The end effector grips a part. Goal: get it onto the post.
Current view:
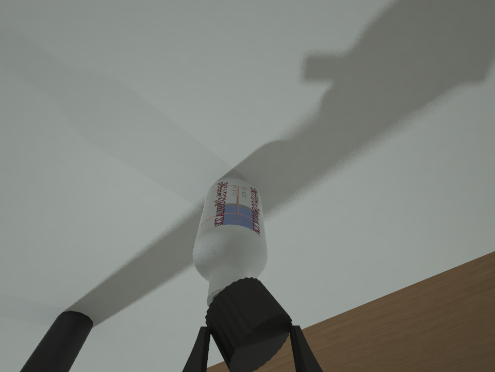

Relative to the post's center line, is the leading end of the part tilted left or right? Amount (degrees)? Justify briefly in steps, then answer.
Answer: Leading end at [235, 304]
20 mm back along its center line: [258, 339]
If it were straight, that would be at [234, 346]
The difference has a component of 24.1 px right
At about 2.34 px/mm, that's 24.1 / 2.34 = 10.3 mm
Its back end leans asin(10.3 / 20) = 31° that way, so its leading end points left
Answer: left, 31 degrees

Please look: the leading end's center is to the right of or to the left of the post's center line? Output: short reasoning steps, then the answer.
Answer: Leading end at [235, 304], post at [227, 303]
Gap along the axis ≈ 18.4 mm
Pushed straight on, it lands at [236, 274]
Its miss has a component of 7.4 px right
Scale that way ≈ 1.73 px/mm
Offset = 7.4 / 1.73 = 4.3 mm
Answer: right

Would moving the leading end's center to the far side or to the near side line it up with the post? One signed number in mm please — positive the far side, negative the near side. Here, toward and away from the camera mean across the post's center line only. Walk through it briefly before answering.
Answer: Leading end at [235, 304], post at [227, 303]
Gap along the axis ≈ 18.4 mm
Pushed straight on, it lands at [236, 274]
Its miss has a component of 28.5 px to the near side
Scale that way ≈ 1.18 px/mm
Offset = 28.5 / 1.18 = 24.2 mm
Answer: 24.2

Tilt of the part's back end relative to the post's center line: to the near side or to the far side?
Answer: near side
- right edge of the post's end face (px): [248, 303]
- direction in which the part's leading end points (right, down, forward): [-0.53, -0.40, 0.75]
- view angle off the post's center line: 54 degrees
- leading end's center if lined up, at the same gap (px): [226, 333]
